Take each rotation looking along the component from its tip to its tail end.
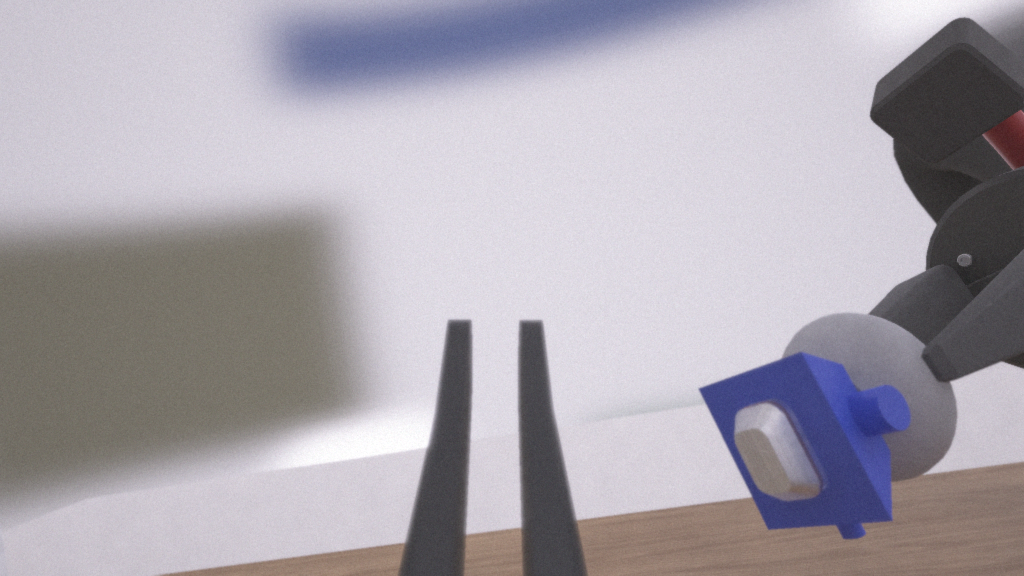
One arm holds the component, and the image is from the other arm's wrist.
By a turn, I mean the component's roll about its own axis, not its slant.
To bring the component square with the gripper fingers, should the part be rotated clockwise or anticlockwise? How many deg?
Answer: 4° anticlockwise
